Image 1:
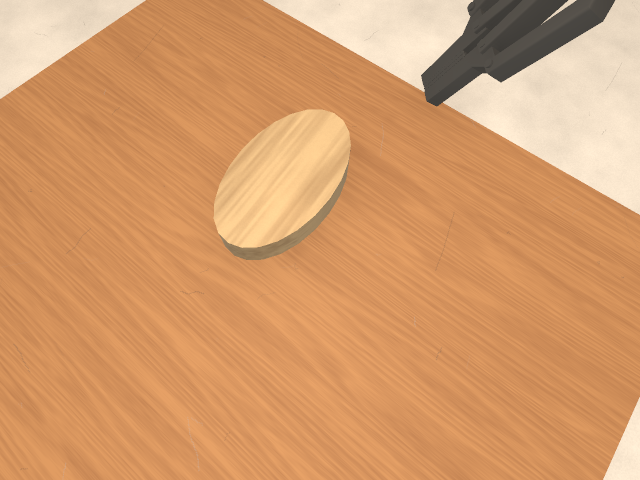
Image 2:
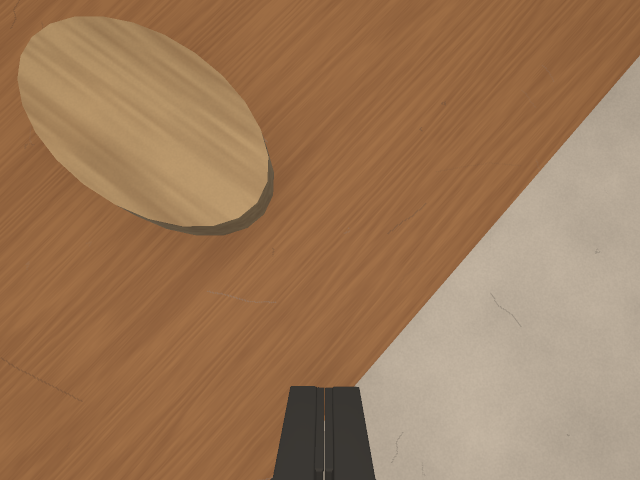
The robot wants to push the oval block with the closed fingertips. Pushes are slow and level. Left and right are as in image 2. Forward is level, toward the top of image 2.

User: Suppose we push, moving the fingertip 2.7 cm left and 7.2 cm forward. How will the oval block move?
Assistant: It slides, and turns counterclockwise by about 10° (seen from above).
